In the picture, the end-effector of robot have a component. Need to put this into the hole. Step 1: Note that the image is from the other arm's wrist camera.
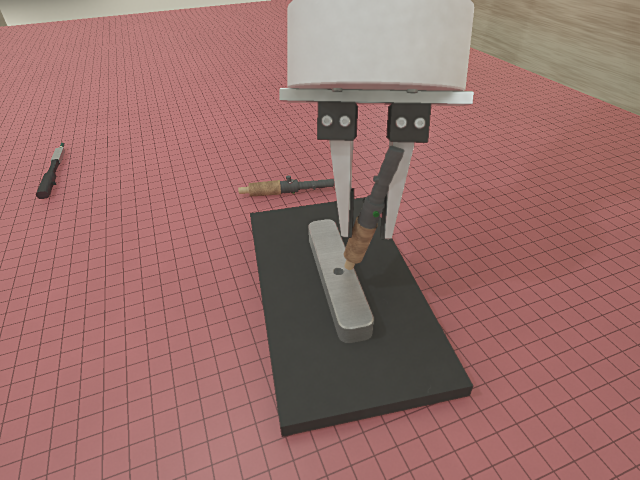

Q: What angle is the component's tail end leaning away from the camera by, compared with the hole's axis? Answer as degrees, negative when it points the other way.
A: -1.2
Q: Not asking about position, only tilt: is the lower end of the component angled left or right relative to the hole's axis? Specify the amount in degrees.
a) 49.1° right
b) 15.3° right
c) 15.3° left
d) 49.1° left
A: c
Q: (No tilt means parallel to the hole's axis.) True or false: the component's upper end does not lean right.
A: false
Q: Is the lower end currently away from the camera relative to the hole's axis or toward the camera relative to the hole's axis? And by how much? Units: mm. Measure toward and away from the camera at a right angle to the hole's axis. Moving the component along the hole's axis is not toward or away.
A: 0 mm
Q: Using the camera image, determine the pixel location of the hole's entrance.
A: (338,271)
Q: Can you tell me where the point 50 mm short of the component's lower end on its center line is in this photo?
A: (377,197)
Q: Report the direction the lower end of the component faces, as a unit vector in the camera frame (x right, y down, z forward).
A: [-0.24, 0.73, 0.64]
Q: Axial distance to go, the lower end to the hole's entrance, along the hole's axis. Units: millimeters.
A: 3 mm
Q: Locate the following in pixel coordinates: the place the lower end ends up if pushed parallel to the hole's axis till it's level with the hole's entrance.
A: (348,270)
